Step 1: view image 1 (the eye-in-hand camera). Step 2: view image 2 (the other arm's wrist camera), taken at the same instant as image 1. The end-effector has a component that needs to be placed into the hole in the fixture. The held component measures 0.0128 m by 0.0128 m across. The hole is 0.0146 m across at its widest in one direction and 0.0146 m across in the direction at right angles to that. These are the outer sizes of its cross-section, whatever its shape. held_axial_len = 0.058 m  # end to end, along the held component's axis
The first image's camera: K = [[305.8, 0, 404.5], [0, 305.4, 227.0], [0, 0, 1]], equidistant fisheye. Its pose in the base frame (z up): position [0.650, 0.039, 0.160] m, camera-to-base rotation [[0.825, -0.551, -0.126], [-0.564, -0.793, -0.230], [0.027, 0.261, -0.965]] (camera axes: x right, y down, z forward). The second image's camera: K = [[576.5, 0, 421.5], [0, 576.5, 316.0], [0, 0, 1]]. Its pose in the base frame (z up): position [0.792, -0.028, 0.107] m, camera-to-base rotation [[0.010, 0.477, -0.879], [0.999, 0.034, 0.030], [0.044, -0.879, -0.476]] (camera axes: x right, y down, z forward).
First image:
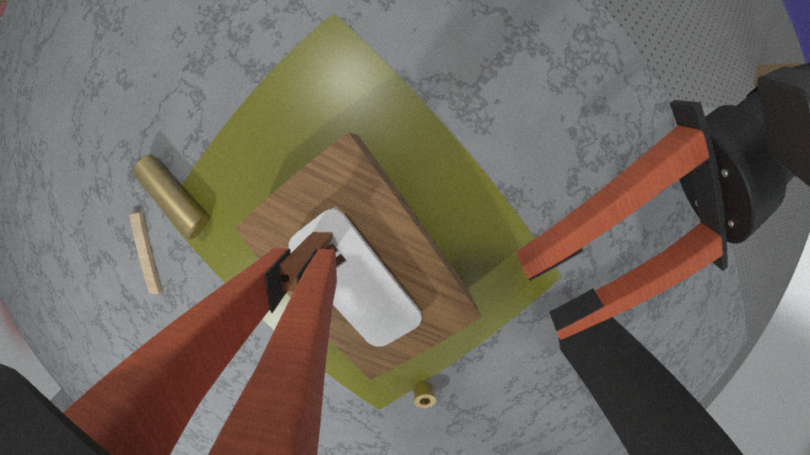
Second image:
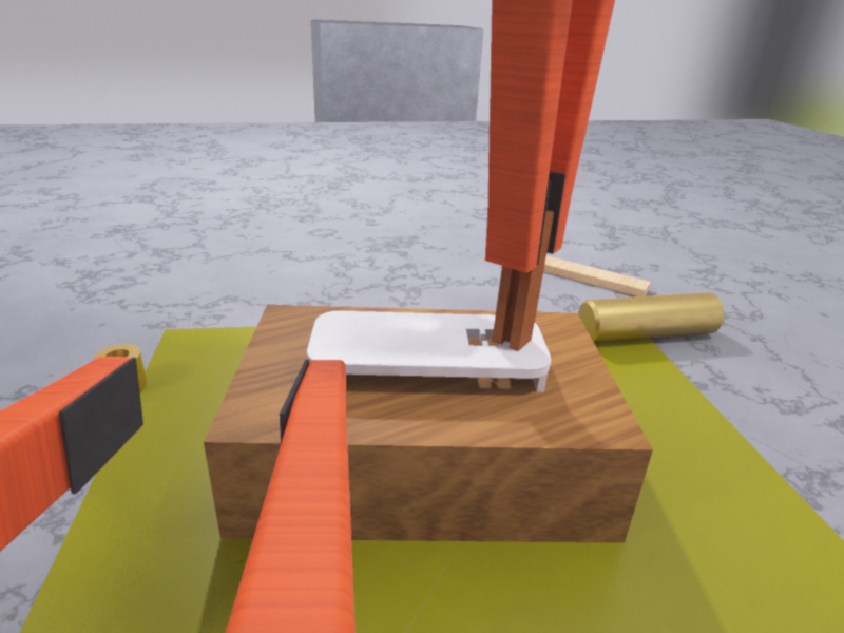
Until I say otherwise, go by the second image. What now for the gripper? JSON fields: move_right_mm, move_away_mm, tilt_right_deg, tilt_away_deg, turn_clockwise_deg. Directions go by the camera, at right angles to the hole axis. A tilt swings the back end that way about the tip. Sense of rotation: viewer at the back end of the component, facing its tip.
{"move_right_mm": -11.9, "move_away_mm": 0.3, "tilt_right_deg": -1, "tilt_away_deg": 0, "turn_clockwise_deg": -36}
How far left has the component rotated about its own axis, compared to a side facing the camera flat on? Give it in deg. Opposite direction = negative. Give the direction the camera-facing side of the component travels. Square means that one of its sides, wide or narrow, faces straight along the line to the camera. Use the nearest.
23
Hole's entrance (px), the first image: (331, 258)
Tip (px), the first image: (322, 241)
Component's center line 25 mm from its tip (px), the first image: (312, 255)
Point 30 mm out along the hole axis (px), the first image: (320, 277)
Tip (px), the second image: (511, 340)
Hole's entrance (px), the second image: (484, 337)
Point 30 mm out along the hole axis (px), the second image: (491, 274)
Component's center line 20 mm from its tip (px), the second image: (518, 299)
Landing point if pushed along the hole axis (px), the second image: (511, 341)
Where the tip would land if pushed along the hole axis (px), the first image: (323, 241)
